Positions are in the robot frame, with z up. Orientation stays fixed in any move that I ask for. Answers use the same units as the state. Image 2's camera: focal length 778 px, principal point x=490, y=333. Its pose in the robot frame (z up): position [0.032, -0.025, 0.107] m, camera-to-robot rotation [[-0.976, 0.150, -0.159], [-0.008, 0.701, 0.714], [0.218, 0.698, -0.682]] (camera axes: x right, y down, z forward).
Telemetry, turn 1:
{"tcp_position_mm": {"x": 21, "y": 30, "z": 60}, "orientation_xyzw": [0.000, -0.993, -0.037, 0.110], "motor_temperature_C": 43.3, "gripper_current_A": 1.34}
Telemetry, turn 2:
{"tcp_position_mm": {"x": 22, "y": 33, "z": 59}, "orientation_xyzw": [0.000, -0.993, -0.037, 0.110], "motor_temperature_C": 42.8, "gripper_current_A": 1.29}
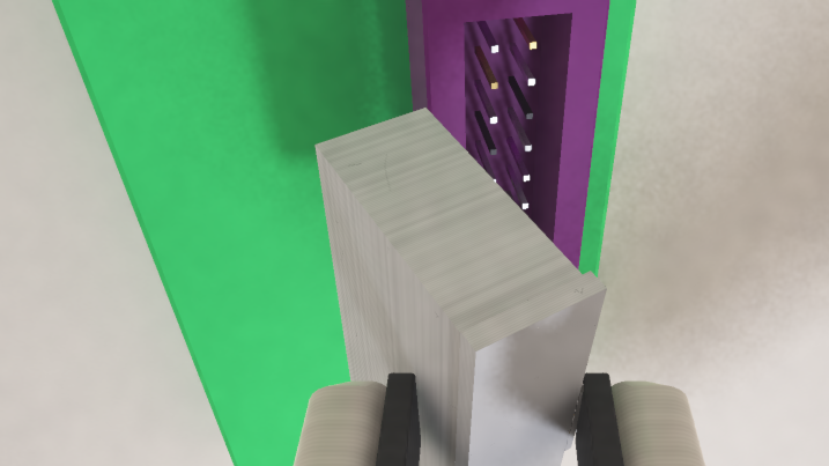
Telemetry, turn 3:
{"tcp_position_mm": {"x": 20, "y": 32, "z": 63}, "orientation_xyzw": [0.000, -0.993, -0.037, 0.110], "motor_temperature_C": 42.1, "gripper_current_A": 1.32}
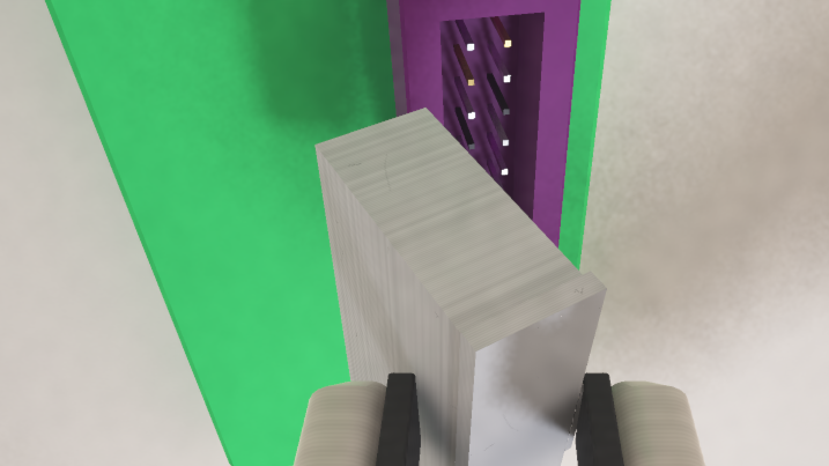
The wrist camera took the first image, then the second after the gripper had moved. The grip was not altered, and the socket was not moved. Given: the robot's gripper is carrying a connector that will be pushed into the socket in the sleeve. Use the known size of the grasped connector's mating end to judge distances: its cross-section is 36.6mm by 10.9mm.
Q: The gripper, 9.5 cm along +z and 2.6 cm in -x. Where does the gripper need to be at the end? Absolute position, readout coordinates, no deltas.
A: {"x": -6, "y": 32, "z": 158}
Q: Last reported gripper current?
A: 1.32 A
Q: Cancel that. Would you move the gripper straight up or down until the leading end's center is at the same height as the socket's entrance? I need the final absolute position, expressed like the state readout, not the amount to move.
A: {"x": 20, "y": 32, "z": 48}
